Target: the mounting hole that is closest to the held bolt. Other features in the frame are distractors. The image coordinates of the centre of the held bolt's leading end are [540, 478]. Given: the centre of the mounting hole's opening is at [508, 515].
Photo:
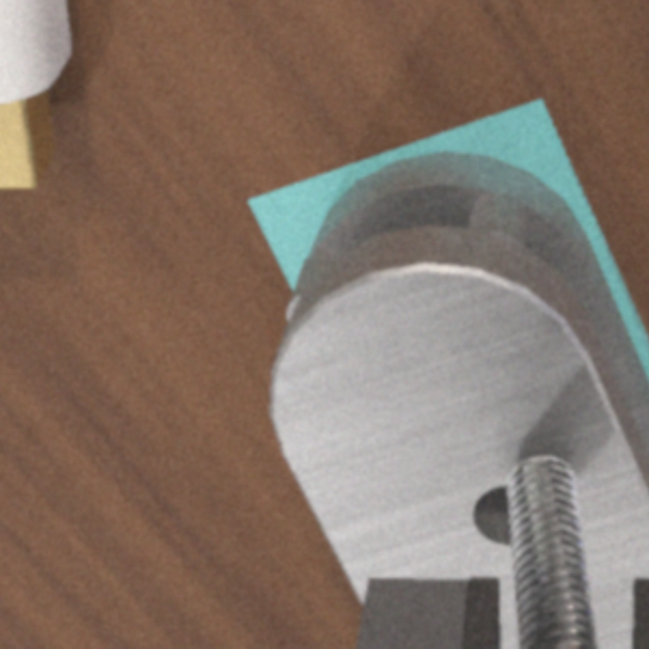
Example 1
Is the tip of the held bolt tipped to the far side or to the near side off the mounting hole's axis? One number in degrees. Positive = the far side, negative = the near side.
-10
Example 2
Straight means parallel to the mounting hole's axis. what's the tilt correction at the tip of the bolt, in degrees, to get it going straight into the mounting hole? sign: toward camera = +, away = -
-10°
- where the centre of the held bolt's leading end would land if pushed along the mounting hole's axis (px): [540, 472]
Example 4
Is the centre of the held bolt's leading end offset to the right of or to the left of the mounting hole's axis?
right
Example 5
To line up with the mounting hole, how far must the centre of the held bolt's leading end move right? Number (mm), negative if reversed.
-2.6
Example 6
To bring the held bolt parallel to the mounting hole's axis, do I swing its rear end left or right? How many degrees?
left, 7°
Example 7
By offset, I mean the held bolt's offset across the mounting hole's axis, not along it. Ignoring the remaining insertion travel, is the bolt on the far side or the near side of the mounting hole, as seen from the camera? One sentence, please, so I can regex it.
It is on the near side.
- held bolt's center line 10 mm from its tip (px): [551, 585]
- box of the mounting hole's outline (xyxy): [472, 485, 545, 545]
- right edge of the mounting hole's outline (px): [545, 517]
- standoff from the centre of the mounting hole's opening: 0.7 mm
